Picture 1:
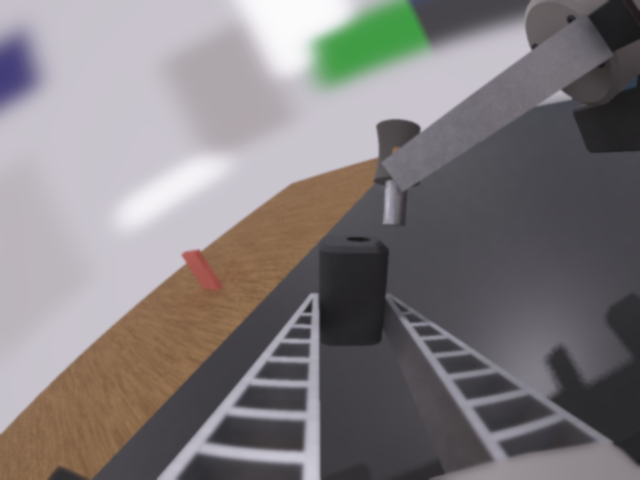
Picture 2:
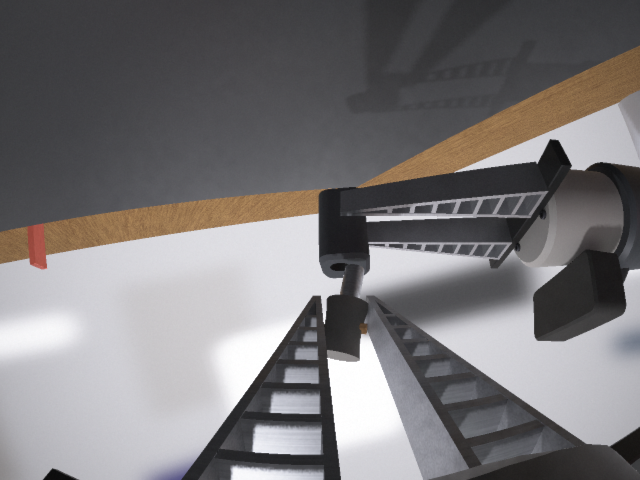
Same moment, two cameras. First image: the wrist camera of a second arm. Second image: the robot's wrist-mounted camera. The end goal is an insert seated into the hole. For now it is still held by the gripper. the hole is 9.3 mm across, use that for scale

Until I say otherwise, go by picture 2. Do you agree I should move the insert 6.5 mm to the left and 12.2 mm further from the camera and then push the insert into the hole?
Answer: Not yet. Swing the insert's back end 13 degrees to the right and 4 degrees further from the camera, pivoting on its tip. Then make that move, and guide it straight in.
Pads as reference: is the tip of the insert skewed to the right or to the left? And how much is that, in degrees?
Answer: 13 degrees right
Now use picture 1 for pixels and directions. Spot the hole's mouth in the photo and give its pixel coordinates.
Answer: (358, 239)
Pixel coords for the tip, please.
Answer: (394, 225)
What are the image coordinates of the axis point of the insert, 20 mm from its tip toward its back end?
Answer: (397, 171)
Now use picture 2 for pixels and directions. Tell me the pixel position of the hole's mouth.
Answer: (340, 267)
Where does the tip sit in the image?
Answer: (355, 268)
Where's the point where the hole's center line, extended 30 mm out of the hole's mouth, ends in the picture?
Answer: (342, 331)
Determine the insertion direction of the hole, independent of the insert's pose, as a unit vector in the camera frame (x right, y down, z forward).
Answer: [0.00, -0.87, 0.49]
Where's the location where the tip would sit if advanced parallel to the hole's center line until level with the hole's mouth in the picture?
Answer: (354, 254)
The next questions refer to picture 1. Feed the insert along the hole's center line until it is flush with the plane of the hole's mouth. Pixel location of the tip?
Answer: (393, 243)
